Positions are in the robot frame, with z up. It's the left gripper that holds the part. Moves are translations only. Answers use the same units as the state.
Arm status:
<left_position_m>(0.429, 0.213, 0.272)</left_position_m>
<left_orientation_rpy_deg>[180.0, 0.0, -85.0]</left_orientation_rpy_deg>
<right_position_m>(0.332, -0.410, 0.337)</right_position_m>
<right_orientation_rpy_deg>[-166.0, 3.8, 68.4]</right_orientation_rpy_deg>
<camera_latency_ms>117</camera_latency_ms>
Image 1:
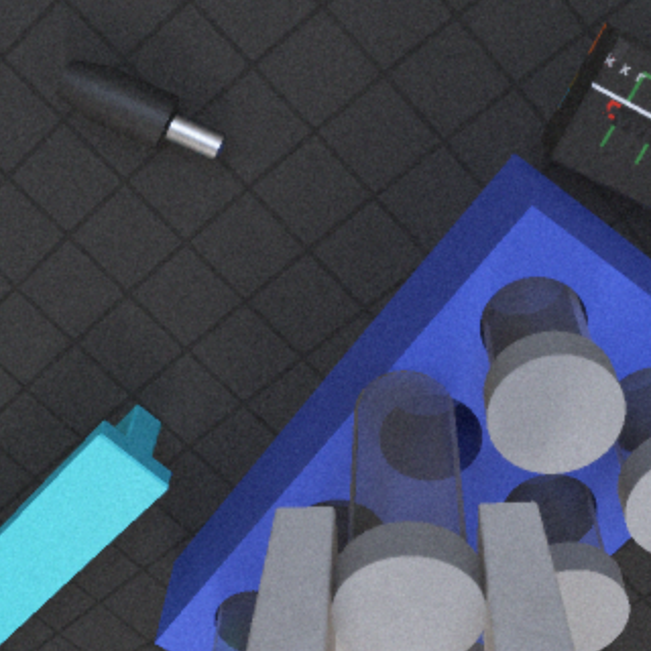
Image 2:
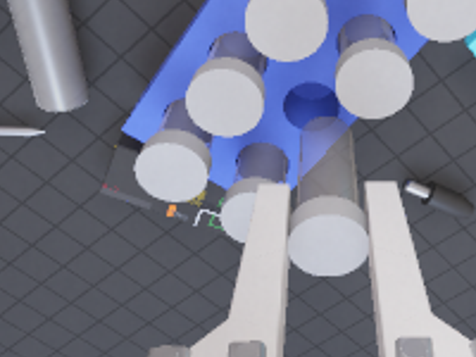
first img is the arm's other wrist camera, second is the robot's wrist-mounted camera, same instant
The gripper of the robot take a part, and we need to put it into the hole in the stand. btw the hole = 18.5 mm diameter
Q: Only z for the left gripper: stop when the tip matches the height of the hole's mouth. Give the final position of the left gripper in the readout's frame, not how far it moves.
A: (0.429, 0.213, 0.267)
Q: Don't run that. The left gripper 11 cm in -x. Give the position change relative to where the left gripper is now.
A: (-0.110, 0.000, 0.000)
